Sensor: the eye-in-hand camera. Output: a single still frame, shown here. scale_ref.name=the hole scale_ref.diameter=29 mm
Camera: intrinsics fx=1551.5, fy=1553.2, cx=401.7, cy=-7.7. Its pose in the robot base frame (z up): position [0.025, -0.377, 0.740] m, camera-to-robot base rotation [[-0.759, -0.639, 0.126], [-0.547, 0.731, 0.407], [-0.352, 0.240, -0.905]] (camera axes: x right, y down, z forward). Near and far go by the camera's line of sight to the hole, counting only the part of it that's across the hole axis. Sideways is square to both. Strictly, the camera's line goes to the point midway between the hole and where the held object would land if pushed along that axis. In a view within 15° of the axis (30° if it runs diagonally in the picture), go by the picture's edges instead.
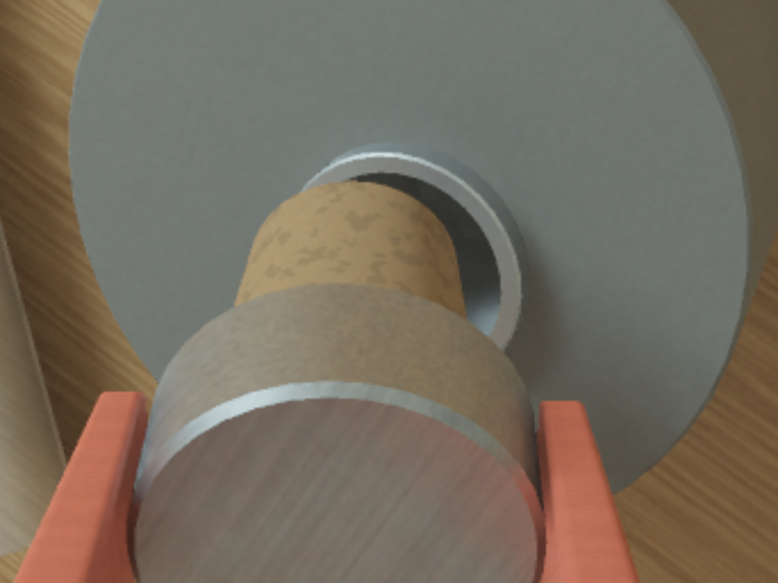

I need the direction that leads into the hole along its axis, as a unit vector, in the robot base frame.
[0.00, 0.00, -1.00]

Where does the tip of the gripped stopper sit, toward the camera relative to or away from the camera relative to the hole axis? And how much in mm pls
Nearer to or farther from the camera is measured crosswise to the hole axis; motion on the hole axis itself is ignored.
Toward, 7.0 mm

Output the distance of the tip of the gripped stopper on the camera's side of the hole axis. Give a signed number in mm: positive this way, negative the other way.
7.0

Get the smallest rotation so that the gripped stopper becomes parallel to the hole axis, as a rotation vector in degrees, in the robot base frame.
[-2, 23, 0]

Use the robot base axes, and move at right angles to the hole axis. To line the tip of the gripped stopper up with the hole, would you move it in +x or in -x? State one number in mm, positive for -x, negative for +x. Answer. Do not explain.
4.3

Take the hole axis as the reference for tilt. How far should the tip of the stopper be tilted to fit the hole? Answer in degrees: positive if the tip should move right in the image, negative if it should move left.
+23°

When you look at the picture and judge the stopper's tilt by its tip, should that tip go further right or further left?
The tip should go further right.

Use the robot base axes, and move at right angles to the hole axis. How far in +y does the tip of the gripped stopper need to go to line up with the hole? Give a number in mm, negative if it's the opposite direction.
7.2

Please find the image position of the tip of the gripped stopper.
[353, 268]

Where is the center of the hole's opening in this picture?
[396, 275]

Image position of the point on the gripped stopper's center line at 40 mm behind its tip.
[338, 513]

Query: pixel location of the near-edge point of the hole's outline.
[461, 205]

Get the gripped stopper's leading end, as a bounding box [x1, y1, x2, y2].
[250, 182, 456, 350]

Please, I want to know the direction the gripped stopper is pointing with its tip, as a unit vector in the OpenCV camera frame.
[0.01, -0.44, 0.90]

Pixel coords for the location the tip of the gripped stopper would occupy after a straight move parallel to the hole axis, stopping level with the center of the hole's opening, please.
[401, 217]

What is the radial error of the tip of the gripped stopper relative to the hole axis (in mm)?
8.4 mm
